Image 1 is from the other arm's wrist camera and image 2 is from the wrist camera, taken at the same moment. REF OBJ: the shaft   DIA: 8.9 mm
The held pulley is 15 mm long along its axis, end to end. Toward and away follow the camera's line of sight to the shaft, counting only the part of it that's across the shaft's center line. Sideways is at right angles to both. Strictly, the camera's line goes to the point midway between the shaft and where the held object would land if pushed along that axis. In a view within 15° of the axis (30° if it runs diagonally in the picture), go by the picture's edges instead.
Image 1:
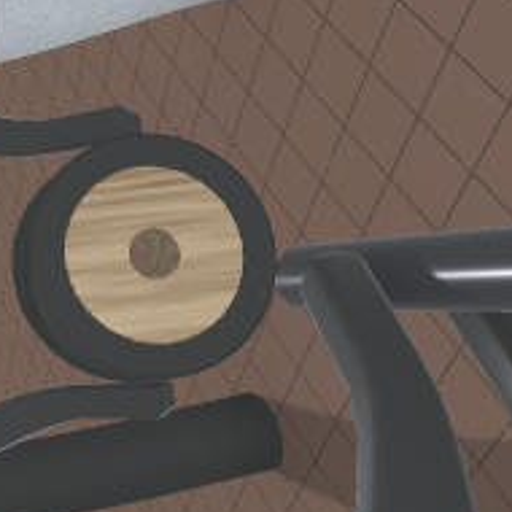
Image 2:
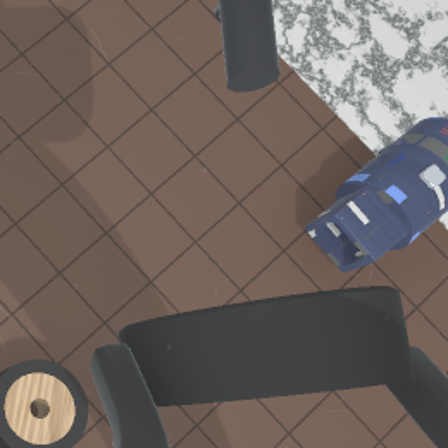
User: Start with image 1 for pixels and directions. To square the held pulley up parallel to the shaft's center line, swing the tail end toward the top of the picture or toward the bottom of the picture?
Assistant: up
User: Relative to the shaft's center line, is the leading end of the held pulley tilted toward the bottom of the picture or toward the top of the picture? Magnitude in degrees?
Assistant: 7° up
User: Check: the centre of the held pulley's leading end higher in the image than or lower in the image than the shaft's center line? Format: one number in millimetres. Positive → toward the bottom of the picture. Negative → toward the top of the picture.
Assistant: -5.1
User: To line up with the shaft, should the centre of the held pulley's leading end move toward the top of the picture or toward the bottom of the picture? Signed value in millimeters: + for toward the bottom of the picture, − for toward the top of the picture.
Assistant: 5.1
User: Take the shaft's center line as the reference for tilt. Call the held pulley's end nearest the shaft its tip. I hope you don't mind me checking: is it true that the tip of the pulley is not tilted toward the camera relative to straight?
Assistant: No
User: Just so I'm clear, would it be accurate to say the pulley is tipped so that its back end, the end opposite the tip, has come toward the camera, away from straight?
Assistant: No
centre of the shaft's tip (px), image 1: (305, 276)
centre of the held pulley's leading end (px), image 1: (154, 253)
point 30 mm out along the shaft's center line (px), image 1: (197, 281)
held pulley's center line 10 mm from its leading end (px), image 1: (136, 261)
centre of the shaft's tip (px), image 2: (252, 79)
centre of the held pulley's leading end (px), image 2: (246, 310)
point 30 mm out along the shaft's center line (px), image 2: (268, 228)
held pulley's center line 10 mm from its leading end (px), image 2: (255, 365)
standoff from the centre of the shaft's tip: 45.4 mm
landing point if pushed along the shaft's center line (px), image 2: (224, 82)
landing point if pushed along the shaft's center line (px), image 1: (305, 239)
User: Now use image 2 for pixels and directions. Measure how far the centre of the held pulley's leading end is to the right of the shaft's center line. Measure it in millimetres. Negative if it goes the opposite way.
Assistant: -4.7
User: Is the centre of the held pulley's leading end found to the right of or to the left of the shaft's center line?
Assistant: left
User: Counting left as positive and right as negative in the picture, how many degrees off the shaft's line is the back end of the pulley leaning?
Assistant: -3°
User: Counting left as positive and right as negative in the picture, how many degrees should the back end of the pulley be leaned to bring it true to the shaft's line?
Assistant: 3°
